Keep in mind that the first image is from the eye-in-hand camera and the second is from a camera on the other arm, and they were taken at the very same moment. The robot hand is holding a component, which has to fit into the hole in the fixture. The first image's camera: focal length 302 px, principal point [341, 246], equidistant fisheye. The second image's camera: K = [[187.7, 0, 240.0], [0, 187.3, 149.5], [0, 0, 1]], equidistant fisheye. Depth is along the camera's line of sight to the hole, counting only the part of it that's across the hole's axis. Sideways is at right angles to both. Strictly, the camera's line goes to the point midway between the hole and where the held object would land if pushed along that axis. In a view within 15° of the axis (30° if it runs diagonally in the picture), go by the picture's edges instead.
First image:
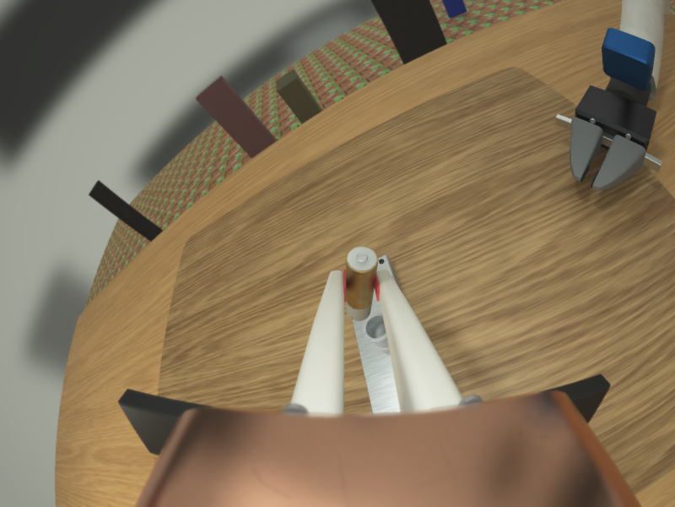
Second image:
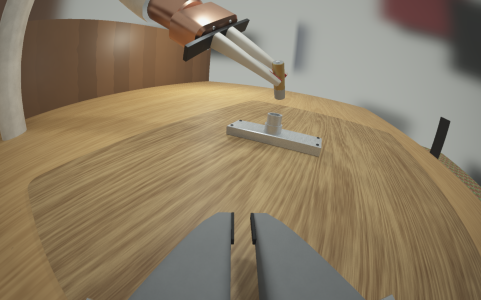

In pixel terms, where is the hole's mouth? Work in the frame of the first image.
[376, 326]
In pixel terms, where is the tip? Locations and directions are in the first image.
[358, 310]
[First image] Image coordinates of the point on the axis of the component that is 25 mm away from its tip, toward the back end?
[360, 287]
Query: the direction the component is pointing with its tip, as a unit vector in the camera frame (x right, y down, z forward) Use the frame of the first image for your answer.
[0.02, 0.62, 0.78]
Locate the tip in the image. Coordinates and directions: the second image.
[279, 97]
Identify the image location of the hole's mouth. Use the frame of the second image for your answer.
[275, 114]
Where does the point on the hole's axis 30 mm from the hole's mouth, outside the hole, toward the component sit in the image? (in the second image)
[278, 92]
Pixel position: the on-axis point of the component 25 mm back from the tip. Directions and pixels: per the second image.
[279, 80]
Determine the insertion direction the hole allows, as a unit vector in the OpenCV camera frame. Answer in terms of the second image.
[-0.09, 0.91, 0.41]
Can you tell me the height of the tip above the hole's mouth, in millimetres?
24
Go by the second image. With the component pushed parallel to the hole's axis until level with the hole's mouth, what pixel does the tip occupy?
[277, 114]
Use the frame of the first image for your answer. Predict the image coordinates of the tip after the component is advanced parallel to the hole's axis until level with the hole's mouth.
[374, 323]
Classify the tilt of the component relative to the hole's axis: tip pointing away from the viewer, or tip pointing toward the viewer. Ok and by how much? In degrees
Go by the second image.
27° away
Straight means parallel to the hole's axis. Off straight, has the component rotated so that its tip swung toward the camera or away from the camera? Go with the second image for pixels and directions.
Away from the camera
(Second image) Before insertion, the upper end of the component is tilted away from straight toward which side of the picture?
Left
